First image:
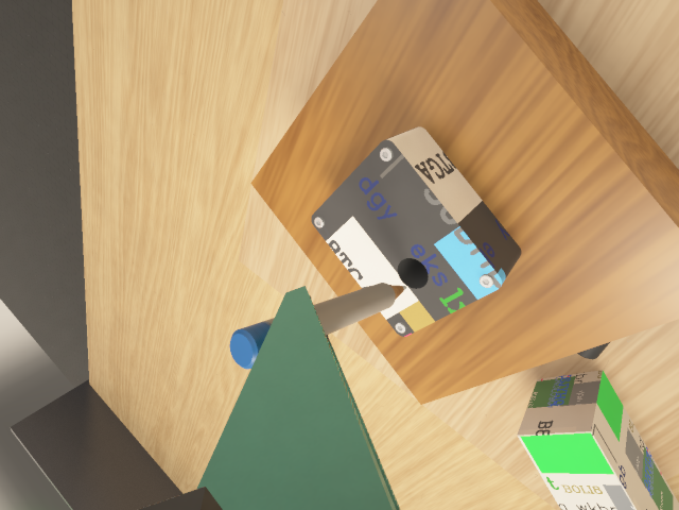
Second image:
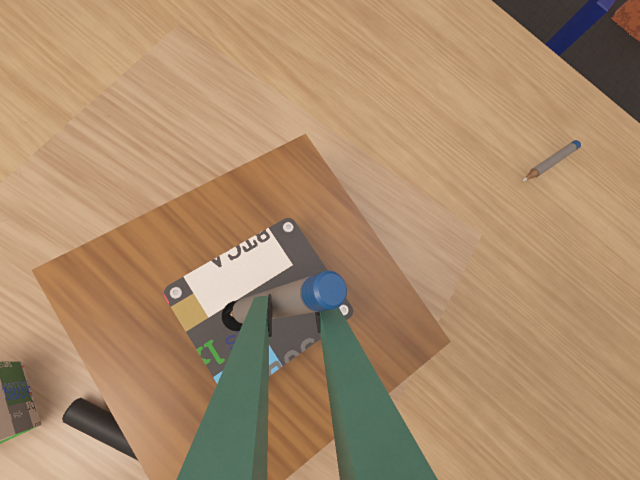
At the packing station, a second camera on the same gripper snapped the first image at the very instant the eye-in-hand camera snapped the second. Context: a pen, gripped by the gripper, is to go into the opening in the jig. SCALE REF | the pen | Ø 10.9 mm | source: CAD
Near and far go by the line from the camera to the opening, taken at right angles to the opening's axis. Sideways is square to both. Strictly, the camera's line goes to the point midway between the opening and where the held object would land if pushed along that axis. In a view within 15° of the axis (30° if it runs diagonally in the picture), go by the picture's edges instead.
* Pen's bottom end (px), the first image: (405, 287)
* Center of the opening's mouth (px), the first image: (412, 273)
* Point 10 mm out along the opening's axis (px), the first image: (402, 283)
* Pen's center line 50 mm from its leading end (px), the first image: (341, 311)
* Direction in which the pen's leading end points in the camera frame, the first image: [0.58, -0.11, 0.81]
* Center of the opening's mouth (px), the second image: (237, 315)
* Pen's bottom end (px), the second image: (231, 314)
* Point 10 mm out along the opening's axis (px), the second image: (237, 313)
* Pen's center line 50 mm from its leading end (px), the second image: (270, 304)
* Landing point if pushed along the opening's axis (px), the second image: (231, 315)
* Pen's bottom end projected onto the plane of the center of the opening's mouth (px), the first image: (413, 279)
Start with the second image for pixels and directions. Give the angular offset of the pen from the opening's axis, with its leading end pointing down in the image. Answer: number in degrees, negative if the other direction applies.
-1
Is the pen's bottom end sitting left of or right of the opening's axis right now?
Left
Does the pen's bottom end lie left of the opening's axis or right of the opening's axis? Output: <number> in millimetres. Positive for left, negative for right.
2.9
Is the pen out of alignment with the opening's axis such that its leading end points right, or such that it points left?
Left
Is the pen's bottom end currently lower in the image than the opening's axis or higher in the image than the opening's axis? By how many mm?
Lower, 0.3 mm
